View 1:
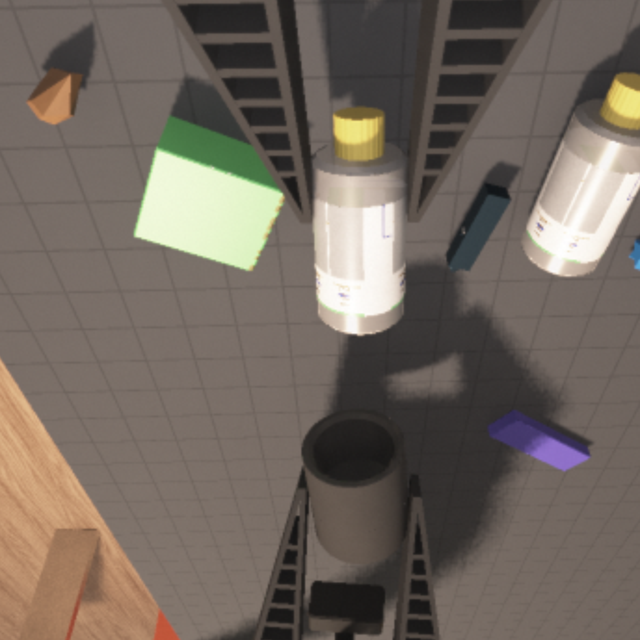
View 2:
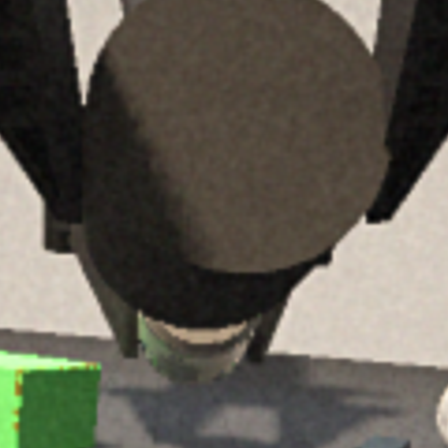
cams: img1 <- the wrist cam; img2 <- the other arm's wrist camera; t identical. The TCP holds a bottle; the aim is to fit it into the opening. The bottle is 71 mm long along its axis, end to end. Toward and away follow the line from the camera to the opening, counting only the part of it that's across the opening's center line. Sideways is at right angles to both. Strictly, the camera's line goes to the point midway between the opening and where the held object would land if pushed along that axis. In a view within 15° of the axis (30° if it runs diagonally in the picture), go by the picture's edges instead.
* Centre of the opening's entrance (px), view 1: [353, 444]
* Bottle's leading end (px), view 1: [360, 313]
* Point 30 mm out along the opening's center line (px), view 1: [346, 390]
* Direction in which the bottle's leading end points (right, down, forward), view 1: [0.02, 0.86, 0.51]
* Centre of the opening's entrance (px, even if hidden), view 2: [200, 212]
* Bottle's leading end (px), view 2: [203, 288]
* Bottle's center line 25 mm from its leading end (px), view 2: [198, 309]
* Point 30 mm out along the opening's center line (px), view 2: [184, 249]
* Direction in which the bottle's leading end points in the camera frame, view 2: [0.07, -0.15, -0.99]
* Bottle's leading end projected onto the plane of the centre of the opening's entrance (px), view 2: [245, 217]
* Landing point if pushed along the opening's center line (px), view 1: [372, 443]
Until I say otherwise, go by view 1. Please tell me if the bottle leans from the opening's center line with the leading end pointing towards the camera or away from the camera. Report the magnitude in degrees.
1° towards
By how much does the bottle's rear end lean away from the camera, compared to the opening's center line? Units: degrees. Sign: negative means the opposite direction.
+1
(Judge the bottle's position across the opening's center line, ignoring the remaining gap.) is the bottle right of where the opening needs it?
yes
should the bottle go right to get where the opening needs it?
no
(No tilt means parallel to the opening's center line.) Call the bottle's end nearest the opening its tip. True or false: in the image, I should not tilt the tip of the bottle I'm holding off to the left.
True
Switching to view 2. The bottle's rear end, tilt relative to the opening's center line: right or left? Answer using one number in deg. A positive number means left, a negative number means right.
-4
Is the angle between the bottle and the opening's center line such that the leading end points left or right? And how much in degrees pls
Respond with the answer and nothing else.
4° left
